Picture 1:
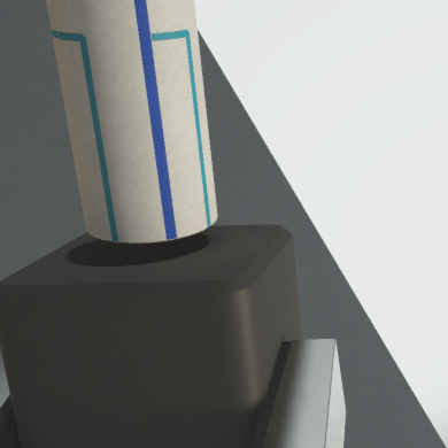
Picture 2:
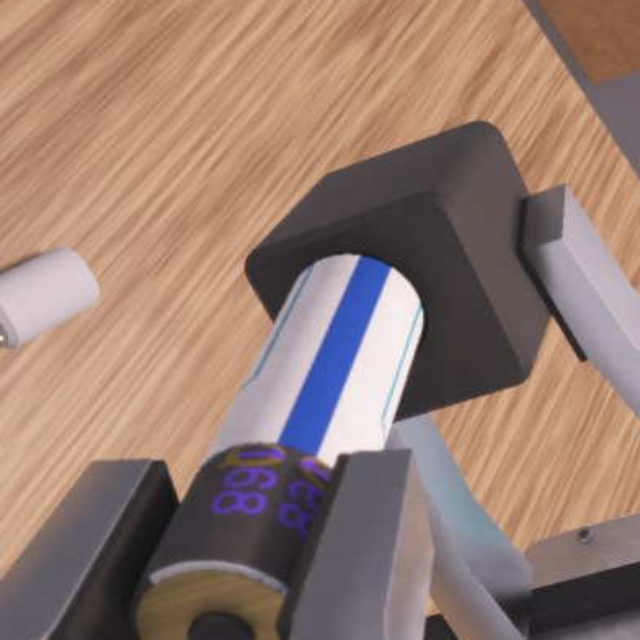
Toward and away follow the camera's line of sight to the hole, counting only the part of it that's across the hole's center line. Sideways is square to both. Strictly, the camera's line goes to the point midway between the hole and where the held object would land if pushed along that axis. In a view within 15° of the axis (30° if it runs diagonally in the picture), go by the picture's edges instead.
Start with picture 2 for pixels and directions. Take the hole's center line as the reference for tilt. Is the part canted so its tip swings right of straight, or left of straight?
Left

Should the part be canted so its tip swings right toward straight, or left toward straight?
Right

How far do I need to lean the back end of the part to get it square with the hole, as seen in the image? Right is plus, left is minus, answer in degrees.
-6°

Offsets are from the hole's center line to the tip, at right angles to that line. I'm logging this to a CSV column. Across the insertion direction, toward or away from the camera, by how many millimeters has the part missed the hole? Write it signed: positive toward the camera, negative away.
2.9
